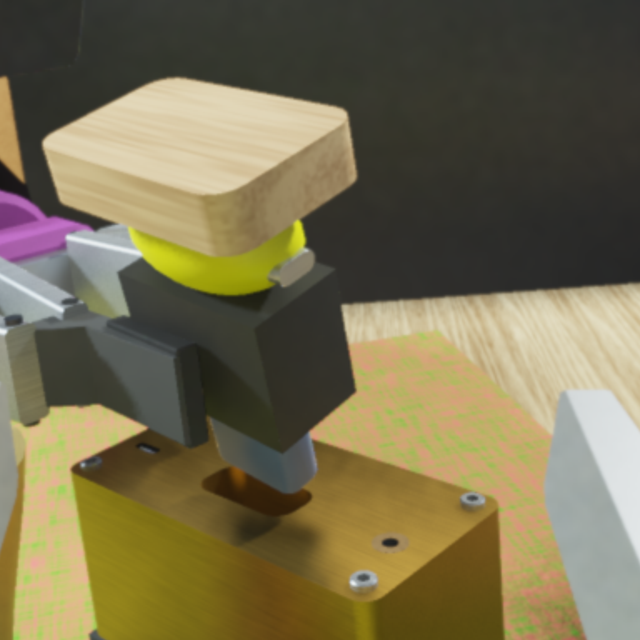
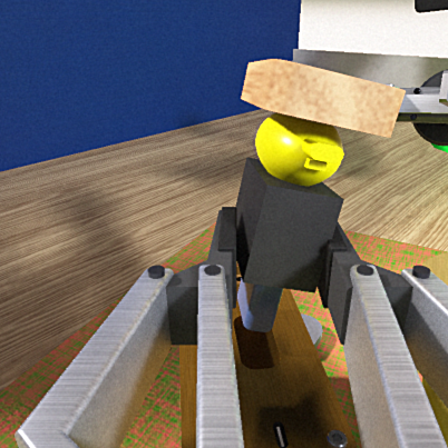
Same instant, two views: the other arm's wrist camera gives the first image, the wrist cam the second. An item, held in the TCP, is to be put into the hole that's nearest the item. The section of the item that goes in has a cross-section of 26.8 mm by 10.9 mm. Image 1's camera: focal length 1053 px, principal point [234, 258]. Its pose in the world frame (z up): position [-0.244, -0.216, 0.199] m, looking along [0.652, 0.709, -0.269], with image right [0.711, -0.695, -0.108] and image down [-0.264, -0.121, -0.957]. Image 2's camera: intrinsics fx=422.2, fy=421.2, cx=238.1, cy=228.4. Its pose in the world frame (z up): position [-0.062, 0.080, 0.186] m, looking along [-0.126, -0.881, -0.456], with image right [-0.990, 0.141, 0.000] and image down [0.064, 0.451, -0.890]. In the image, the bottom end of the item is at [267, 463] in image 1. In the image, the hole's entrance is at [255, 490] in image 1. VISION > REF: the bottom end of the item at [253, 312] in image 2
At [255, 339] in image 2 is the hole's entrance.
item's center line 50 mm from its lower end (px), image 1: [226, 290]
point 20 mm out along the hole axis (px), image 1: [246, 415]
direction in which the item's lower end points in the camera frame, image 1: [0.19, 0.85, 0.49]
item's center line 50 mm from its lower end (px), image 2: [285, 189]
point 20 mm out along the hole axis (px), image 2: [256, 296]
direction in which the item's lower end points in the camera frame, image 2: [-0.22, 0.92, 0.31]
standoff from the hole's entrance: 8.6 mm
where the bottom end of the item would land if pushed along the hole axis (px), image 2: [252, 330]
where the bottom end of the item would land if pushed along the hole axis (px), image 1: [271, 495]

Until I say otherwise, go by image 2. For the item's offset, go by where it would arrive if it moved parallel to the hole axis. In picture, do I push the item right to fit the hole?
Yes

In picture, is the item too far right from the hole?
No

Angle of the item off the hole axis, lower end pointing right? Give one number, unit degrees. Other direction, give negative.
-12

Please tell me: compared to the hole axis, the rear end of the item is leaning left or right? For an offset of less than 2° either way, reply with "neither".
right

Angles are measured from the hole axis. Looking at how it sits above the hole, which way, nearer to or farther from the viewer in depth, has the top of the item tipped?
Away from the viewer

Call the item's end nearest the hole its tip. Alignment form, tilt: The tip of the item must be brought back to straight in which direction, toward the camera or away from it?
The tip must be brought back 9° away from the camera.

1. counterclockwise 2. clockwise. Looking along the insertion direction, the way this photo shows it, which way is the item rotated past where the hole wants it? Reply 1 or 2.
2

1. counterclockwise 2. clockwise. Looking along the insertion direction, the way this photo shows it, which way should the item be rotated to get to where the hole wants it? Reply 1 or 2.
1

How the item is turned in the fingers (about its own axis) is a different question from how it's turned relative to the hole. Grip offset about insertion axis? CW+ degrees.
-7°

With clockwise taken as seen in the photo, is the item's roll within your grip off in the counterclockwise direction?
Yes

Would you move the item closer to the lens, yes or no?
Yes
